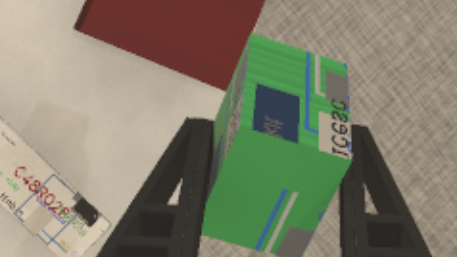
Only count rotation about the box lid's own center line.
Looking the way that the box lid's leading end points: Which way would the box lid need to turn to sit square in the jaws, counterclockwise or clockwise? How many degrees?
counterclockwise, 18°
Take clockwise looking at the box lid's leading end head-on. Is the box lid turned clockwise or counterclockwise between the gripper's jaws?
counterclockwise
